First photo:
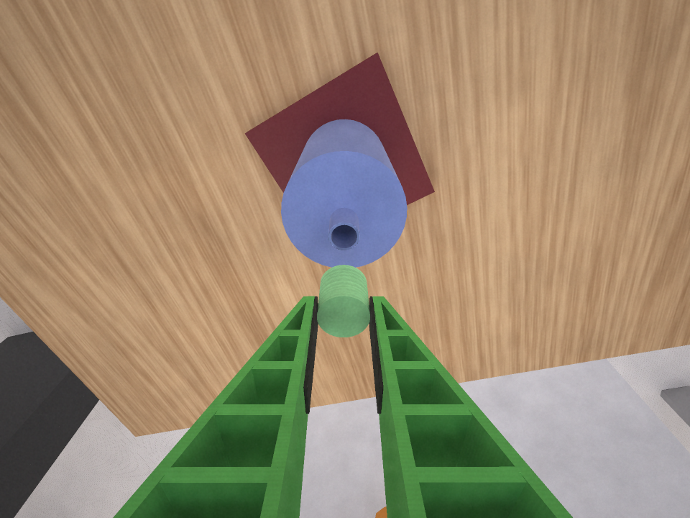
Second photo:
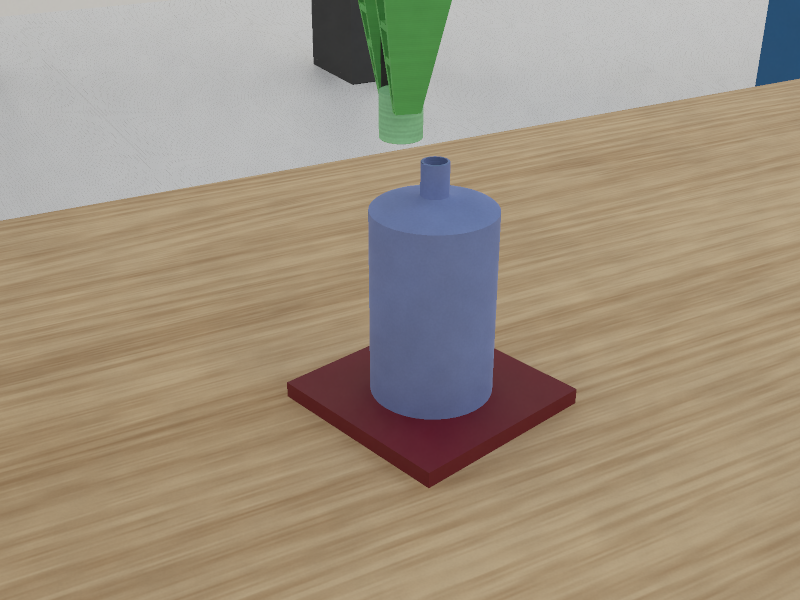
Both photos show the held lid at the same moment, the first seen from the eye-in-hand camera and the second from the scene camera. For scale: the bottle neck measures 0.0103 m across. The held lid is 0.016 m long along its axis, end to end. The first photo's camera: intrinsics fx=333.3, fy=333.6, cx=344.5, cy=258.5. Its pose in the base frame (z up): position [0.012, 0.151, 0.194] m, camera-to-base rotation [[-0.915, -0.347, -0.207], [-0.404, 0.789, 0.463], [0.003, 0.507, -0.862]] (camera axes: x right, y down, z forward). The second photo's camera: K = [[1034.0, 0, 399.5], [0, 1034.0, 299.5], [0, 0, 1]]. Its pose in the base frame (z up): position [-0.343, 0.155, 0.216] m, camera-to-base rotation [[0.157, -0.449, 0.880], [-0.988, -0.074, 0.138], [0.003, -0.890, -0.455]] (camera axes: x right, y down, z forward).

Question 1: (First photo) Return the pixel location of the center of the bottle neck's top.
(344, 236)
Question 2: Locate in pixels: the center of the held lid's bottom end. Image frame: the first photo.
(343, 284)
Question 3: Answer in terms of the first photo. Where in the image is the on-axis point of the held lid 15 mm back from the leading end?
(343, 314)
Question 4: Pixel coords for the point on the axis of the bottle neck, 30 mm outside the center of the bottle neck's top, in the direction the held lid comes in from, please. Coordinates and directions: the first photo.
(344, 291)
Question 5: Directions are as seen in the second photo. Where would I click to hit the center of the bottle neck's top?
(435, 161)
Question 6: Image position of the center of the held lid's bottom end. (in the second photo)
(400, 137)
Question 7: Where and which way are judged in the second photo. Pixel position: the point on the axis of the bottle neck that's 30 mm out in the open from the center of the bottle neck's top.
(437, 74)
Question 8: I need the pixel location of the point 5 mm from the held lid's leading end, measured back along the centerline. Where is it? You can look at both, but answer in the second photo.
(401, 123)
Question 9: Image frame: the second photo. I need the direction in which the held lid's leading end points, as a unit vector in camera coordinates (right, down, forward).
[0.00, 0.89, 0.46]
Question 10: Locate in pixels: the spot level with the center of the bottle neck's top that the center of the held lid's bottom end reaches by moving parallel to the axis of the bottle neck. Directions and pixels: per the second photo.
(400, 163)
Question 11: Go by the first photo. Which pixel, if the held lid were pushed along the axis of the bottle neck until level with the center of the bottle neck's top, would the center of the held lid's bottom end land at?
(343, 268)
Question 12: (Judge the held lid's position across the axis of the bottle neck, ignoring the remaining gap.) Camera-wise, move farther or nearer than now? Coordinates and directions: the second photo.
Farther
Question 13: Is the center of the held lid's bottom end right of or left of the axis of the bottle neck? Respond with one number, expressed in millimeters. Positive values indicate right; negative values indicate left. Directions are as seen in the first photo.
-0.2
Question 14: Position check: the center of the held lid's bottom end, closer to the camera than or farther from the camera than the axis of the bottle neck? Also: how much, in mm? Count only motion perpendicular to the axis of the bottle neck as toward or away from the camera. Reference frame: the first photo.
farther, 12.2 mm
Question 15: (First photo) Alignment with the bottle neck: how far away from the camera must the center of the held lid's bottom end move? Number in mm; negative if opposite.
-12.2
